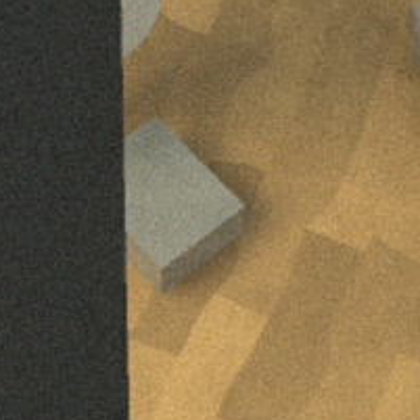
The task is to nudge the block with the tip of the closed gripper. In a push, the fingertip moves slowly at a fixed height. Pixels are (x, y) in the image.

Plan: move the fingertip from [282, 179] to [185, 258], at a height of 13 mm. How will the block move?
It slides, and turns clockwise by about 45° (seen from above).
